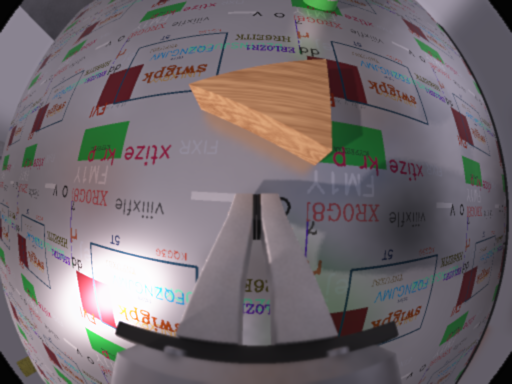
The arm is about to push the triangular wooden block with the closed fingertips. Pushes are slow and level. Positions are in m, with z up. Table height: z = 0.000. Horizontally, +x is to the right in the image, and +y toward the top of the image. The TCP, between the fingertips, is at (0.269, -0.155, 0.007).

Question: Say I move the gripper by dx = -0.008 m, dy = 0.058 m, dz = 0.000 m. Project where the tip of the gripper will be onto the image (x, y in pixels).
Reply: (243, 104)

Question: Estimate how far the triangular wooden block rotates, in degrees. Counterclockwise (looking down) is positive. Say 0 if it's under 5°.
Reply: -29
